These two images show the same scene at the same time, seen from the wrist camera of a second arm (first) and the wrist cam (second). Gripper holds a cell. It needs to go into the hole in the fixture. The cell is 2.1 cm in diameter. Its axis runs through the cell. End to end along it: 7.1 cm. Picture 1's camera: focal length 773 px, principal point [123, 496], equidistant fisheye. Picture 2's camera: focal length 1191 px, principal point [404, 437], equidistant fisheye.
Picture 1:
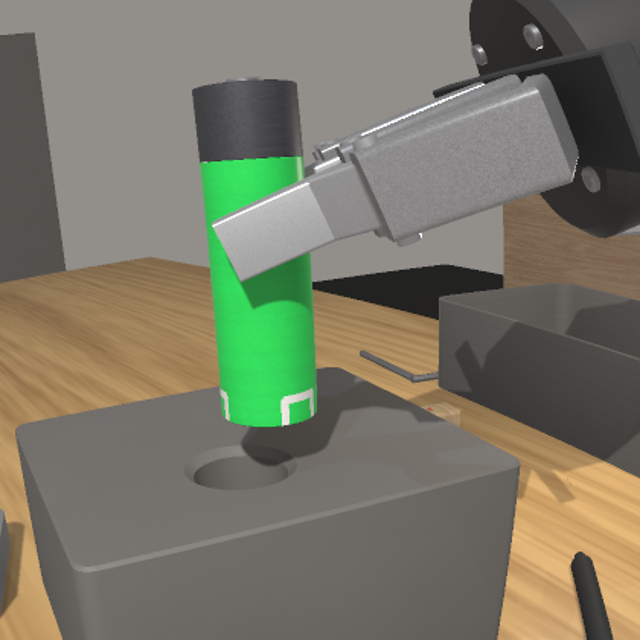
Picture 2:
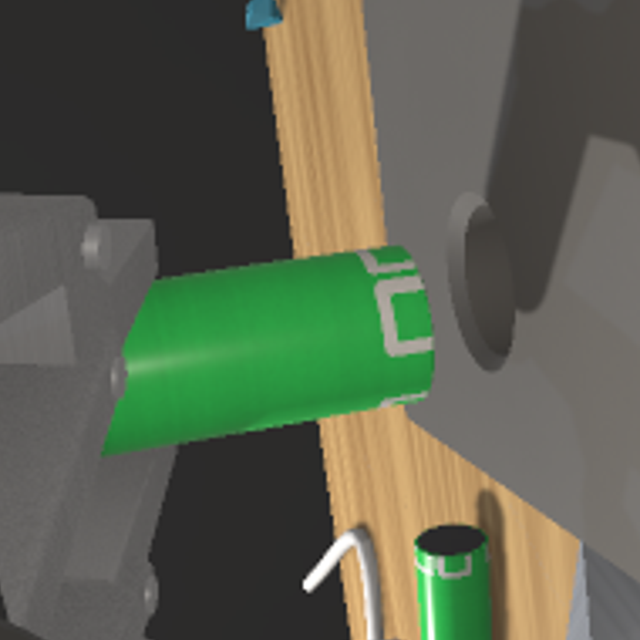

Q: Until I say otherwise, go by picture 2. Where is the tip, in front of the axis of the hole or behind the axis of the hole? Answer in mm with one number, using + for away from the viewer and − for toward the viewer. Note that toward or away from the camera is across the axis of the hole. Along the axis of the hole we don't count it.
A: -5.9
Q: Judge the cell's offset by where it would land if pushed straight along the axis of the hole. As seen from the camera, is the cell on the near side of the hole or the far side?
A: near
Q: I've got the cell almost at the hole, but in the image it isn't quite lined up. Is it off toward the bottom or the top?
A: bottom
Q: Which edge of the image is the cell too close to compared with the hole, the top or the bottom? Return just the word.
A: bottom
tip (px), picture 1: [269, 411]
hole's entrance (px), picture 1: [240, 466]
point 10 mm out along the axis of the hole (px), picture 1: [237, 424]
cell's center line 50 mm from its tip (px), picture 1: [253, 180]
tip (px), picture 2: [409, 322]
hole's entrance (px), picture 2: [478, 282]
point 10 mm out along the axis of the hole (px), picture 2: [411, 292]
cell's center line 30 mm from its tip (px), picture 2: [185, 358]
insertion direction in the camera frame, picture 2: [0.95, -0.17, 0.27]
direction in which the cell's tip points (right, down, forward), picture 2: [0.95, -0.17, 0.27]
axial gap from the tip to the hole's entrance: 12.7 mm
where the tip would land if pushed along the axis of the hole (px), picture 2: [497, 309]
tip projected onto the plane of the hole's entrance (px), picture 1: [272, 464]
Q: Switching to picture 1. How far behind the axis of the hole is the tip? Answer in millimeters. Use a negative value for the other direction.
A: -0.2
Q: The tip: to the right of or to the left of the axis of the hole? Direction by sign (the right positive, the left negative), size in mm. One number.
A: 7.2
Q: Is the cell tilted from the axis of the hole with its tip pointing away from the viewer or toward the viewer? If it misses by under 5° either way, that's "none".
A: none
